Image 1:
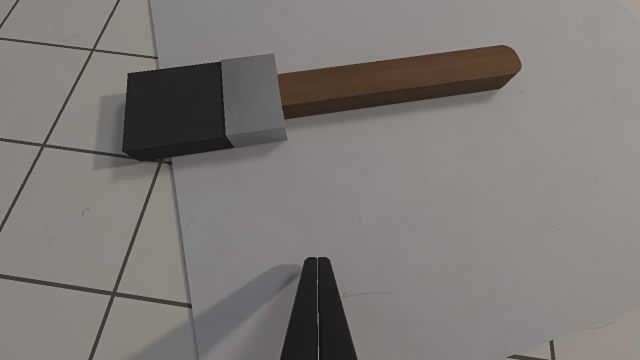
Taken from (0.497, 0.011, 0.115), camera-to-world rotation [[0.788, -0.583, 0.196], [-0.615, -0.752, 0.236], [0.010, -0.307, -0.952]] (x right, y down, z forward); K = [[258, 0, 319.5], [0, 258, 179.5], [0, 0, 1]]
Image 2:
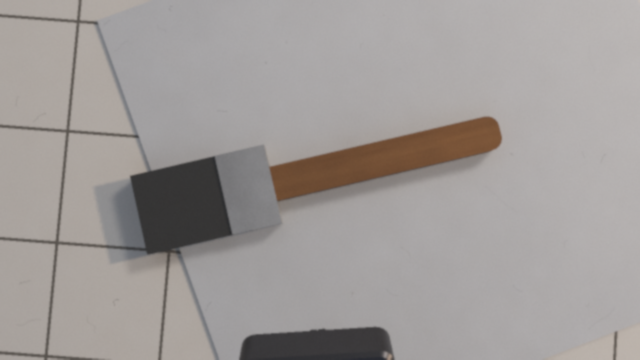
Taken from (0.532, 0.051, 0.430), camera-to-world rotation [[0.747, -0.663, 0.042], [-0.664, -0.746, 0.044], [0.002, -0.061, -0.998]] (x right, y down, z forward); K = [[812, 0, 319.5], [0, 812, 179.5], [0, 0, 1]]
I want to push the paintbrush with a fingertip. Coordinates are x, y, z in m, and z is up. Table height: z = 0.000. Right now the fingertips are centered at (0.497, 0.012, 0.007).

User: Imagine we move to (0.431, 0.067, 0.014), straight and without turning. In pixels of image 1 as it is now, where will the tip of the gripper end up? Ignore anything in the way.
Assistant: (86, 252)

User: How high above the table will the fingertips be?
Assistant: 0.014 m

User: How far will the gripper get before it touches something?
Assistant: All the way

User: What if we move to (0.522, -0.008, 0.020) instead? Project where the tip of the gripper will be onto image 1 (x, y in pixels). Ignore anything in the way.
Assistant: (406, 261)

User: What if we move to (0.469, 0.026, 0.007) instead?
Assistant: (238, 276)

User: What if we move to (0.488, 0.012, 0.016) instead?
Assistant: (297, 276)

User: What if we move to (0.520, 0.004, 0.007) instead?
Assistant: (372, 239)
